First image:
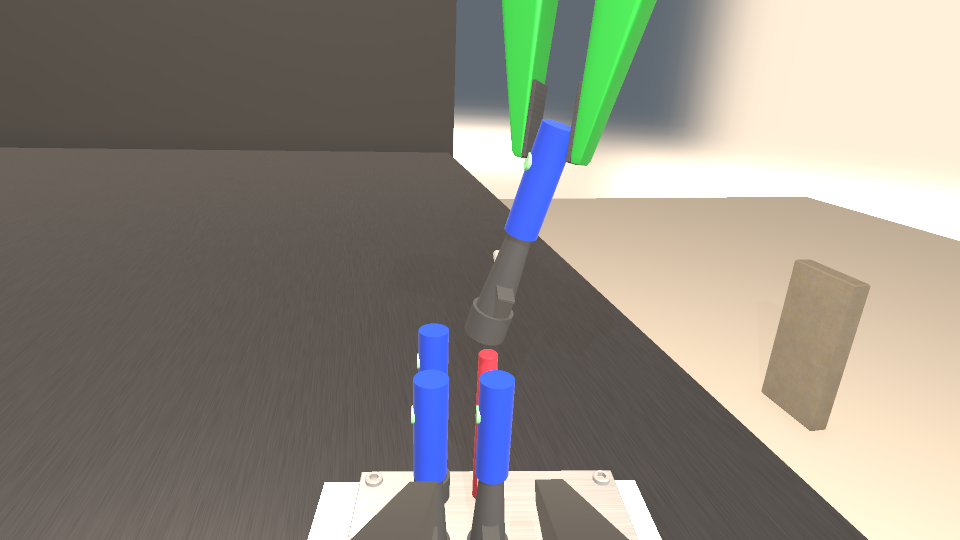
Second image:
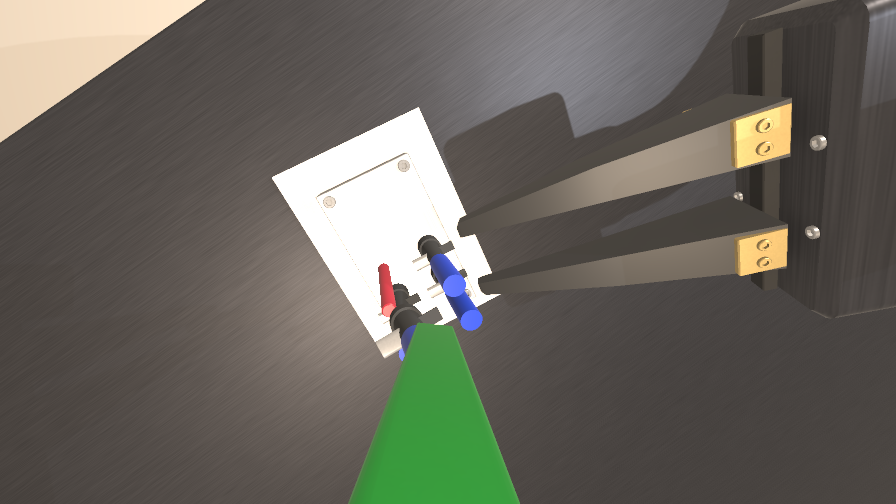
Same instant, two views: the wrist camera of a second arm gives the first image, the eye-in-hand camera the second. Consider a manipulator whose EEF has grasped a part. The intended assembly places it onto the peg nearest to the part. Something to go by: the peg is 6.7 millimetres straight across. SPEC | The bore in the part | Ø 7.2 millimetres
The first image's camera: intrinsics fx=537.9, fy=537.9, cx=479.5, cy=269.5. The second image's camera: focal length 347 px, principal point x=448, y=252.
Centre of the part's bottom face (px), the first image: x=484, y=333
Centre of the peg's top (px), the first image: x=488, y=352
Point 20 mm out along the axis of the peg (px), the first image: x=491, y=298
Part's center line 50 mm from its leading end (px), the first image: x=535, y=191
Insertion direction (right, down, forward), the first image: [-0.04, 0.94, 0.35]
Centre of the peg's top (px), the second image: x=389, y=311
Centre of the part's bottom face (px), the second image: x=405, y=319
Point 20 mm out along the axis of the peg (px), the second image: x=392, y=333
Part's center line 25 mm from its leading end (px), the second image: x=412, y=332
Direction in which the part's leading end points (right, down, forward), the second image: [-0.22, 0.01, 0.98]
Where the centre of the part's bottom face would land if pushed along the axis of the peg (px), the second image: x=403, y=309
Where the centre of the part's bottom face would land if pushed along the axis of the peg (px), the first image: x=482, y=361

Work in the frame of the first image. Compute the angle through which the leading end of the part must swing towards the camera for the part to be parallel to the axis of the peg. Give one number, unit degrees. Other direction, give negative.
6

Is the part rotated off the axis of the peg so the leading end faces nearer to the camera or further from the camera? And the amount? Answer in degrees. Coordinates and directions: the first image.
Further, 6°

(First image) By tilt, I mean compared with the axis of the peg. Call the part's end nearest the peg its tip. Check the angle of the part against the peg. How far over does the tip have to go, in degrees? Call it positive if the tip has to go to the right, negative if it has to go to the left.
+15°

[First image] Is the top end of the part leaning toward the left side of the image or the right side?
Right side

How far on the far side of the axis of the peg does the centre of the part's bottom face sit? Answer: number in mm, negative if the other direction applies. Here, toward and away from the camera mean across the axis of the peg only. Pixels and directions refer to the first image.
-5.8

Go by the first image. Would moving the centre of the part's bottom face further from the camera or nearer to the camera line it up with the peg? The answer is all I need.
Further

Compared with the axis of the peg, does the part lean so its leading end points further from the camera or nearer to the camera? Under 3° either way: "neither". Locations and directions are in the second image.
Further
